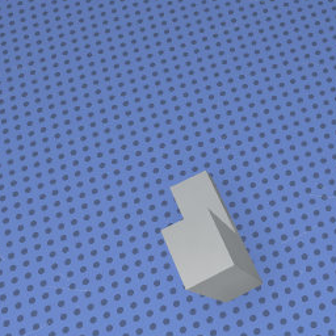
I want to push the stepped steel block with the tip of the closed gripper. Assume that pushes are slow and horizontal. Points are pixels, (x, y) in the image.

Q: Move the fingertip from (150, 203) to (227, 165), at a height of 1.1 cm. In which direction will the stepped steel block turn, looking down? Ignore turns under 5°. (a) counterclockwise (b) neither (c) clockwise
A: c
